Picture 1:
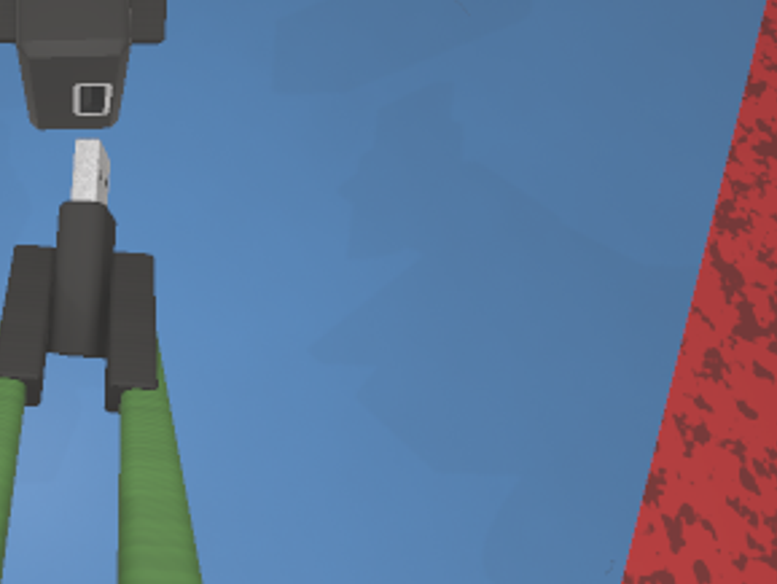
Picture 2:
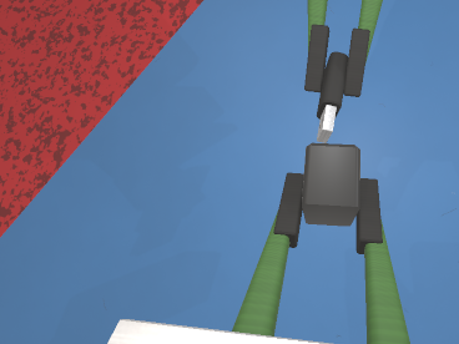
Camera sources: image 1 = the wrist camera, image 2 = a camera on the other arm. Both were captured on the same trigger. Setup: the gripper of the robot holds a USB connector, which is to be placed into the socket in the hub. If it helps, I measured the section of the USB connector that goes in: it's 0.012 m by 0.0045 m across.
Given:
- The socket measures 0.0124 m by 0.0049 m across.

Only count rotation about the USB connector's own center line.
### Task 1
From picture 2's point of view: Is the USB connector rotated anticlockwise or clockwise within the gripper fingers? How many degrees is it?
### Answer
12.0 deg clockwise

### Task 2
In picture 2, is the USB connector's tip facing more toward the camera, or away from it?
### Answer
Toward

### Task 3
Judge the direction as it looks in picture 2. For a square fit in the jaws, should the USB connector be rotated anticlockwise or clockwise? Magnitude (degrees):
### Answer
12.0 deg anticlockwise
